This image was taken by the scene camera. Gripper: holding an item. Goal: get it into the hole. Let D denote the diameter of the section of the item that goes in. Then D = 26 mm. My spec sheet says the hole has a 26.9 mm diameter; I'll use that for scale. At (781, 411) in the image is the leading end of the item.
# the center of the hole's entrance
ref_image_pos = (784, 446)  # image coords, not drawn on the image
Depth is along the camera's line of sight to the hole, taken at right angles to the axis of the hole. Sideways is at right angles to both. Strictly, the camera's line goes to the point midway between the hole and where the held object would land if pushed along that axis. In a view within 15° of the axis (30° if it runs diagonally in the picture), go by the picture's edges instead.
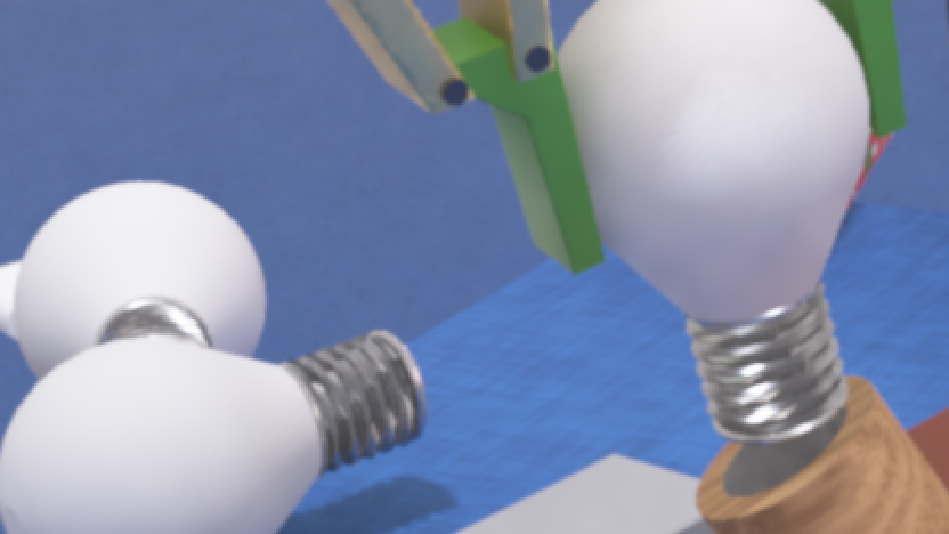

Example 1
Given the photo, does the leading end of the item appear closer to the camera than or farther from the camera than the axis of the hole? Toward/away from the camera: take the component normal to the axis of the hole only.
farther
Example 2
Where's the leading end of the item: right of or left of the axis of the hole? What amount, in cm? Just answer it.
0.3 cm right
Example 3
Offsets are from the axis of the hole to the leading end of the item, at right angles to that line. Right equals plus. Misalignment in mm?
3 mm
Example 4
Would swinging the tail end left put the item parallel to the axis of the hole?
yes
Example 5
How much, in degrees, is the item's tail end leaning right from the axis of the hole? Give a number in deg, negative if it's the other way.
19
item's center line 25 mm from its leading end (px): (751, 291)
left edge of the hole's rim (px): (724, 490)
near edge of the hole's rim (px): (802, 470)
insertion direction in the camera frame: [0.51, 0.78, 0.35]
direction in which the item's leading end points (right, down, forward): [0.18, 0.90, 0.39]
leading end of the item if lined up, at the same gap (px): (772, 428)
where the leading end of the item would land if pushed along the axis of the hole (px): (794, 429)
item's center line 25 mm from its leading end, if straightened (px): (705, 307)
